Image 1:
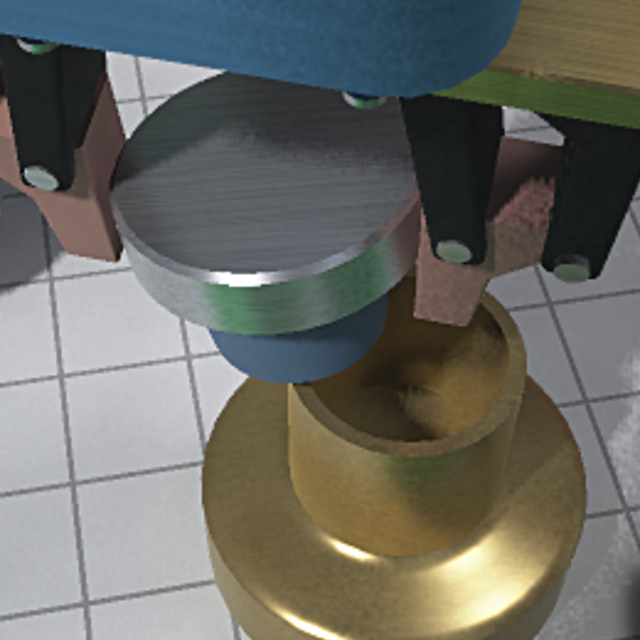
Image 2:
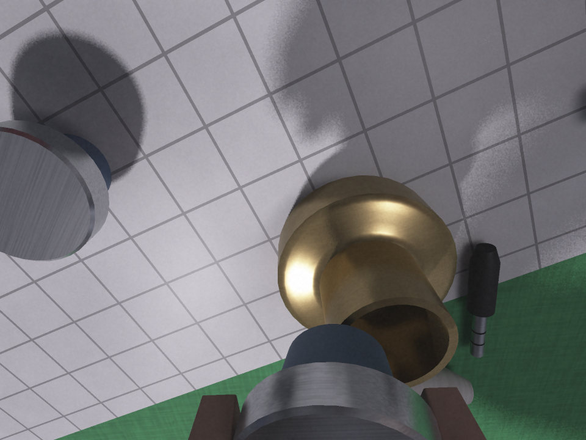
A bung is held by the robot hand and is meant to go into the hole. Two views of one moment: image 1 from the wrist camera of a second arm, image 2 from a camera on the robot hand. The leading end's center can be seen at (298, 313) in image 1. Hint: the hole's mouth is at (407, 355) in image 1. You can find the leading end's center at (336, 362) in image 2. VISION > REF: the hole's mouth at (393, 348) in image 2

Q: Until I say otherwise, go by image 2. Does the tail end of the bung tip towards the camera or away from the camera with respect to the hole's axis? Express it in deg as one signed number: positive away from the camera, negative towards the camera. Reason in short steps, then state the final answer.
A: Leading end at (336, 362)
20 mm back along its center line: (335, 431)
If it were straight, that would be at (348, 432)
The difference has a component of 3.5 px towards the camera
At about 2.73 px/mm, that's 3.5 / 2.73 = 1.3 mm
Its tail end leans asin(1.3 / 20) = 4° that way, so its leading end points away from the camera
=> -4
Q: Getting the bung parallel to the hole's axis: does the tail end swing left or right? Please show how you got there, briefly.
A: Leading end at (336, 362)
20 mm back along its center line: (335, 431)
If it were straight, that would be at (348, 432)
The difference has a component of 11.3 px left
At about 4.31 px/mm, that's 11.3 / 4.31 = 2.6 mm
Its tail end leans asin(2.6 / 20) = 7° that way, so its leading end points right
=> right
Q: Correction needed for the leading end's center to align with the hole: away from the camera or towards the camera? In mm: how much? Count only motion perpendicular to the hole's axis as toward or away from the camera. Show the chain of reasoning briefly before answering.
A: Image 2: leading end at (336, 362), hole at (393, 348)
Image 1: leading end at (298, 313), hole at (407, 355)
Let g be the gap along the axis, d the offset away from image 2's camera, and s the offset to the right in image 2
s ≈ -17.0 mm
In image 2 it looks -0.7 mm out along the axis: 0.76 g + 0.65 d + 0.07 s = -0.7
In image 1 it looks 4.7 mm out along the axis: 0.61 g - 0.78 d + 0.13 s = 4.7
Solving: g = 4.9 mm, d = -5.0 mm
=> away, 5.0 mm
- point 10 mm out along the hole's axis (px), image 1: (411, 315)
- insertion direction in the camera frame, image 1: [-0.03, 0.55, 0.84]
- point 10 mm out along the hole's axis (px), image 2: (404, 376)
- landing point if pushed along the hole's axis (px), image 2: (334, 349)
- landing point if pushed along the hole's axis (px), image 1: (298, 333)
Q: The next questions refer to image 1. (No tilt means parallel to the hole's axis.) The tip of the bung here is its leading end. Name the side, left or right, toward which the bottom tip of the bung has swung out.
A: right
